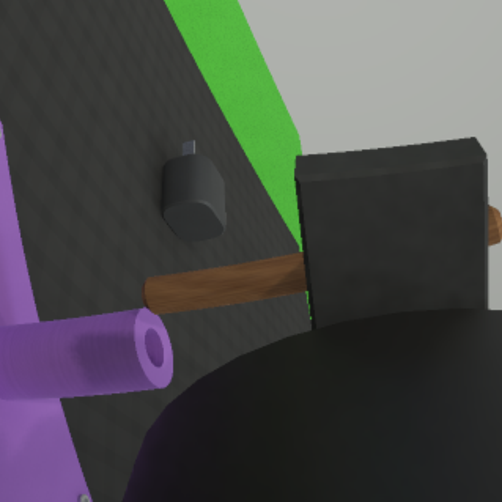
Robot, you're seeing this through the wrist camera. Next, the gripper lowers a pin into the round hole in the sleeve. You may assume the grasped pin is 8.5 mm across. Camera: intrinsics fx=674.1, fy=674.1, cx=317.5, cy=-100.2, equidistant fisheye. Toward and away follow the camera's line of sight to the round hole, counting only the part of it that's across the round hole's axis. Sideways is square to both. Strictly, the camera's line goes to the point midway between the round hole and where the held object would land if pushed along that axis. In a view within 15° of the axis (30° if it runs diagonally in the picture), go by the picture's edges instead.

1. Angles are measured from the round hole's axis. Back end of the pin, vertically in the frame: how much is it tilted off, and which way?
3°, down
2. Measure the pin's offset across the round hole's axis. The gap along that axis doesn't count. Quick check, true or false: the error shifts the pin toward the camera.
True
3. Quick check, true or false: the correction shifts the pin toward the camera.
False
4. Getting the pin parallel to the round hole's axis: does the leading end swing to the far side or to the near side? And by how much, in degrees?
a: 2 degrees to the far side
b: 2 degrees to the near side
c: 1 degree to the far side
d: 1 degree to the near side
a
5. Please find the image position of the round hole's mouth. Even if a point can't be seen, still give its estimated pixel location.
(154, 347)
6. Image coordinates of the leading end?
(146, 296)
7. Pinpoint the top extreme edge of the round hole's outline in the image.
(149, 327)
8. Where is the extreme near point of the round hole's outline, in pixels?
(146, 349)
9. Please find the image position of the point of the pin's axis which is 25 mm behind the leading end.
(258, 280)
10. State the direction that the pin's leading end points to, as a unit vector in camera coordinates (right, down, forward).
[-0.97, 0.25, 0.00]
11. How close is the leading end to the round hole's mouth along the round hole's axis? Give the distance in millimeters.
5.1 mm
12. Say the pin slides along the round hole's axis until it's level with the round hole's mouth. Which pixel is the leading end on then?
(125, 300)
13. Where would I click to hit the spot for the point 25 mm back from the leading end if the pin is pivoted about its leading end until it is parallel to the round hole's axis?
(256, 274)
